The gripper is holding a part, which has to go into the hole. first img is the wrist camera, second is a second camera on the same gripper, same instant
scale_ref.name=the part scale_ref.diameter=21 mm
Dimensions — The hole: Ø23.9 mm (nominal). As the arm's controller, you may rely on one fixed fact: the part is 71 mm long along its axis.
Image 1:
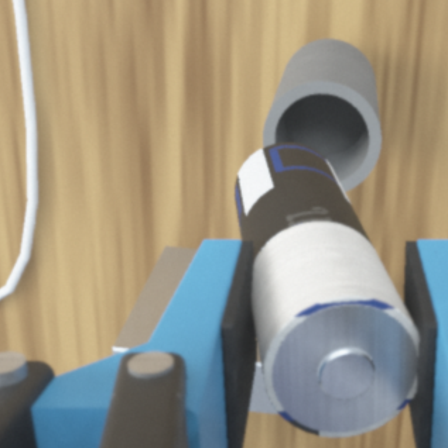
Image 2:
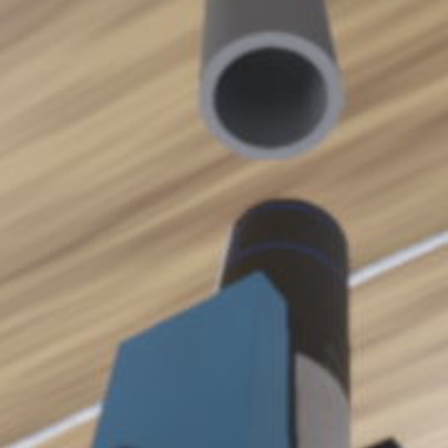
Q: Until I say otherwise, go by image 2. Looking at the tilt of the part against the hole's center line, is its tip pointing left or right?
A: right
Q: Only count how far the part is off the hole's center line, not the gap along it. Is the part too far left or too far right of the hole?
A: right
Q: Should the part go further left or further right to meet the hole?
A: left
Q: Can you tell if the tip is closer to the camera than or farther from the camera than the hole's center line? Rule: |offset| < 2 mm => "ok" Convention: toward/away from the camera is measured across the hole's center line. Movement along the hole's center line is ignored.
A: farther
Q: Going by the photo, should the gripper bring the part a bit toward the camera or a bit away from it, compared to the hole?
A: A bit toward the camera, 5.9 mm.
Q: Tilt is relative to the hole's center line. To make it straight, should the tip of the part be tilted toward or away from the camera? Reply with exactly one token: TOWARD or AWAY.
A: TOWARD
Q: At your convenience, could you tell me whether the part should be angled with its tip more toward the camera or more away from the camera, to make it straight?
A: Toward
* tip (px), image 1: (286, 191)
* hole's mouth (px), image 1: (321, 140)
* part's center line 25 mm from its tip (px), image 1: (301, 238)
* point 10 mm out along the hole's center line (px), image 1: (320, 152)
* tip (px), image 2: (287, 252)
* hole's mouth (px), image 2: (270, 99)
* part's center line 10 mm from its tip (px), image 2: (283, 282)
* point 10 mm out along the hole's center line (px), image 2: (272, 123)
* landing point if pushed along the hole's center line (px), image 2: (277, 123)
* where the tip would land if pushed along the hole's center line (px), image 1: (299, 132)
